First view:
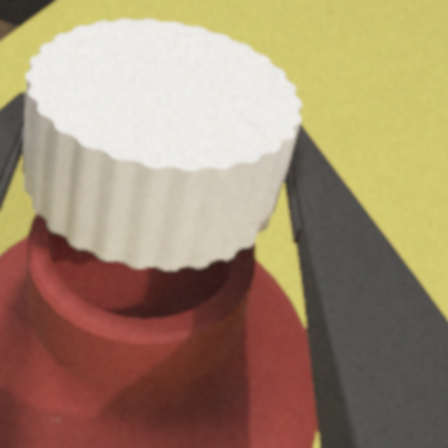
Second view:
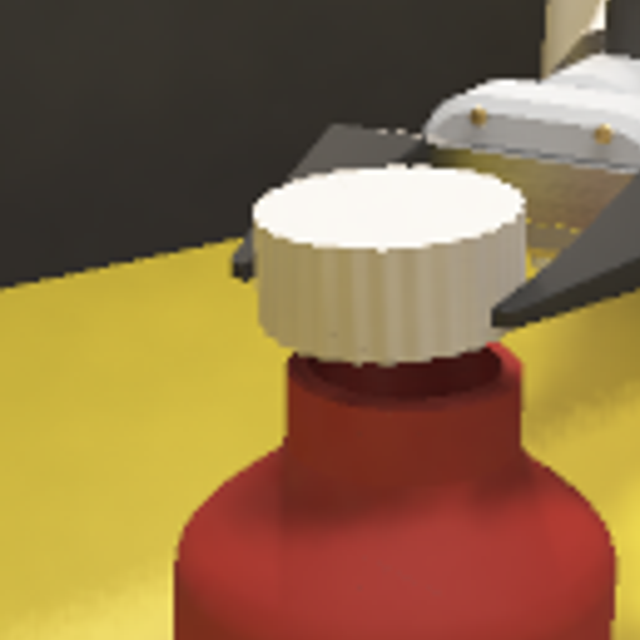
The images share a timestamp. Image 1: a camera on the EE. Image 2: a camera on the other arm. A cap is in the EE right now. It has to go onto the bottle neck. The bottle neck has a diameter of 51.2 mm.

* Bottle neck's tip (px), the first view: (143, 235)
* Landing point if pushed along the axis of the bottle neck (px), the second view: (392, 370)

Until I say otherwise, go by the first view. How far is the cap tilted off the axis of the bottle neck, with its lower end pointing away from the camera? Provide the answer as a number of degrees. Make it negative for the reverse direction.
-4

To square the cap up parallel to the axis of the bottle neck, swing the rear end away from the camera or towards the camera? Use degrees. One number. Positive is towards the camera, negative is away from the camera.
4
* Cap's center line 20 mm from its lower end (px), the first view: (163, 95)
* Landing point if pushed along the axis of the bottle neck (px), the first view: (146, 214)
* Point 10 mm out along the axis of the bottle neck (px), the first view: (146, 203)
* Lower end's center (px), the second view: (394, 310)
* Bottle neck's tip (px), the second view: (406, 361)

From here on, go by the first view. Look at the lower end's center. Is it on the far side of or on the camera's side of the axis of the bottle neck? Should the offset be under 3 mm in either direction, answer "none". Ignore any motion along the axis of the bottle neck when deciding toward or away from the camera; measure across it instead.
Far side

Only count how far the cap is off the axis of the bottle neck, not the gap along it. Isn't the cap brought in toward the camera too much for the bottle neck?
No
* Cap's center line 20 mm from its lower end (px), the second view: (390, 220)
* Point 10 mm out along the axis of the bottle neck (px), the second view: (407, 317)
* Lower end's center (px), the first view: (151, 171)
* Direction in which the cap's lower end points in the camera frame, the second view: [0.01, 0.96, 0.28]
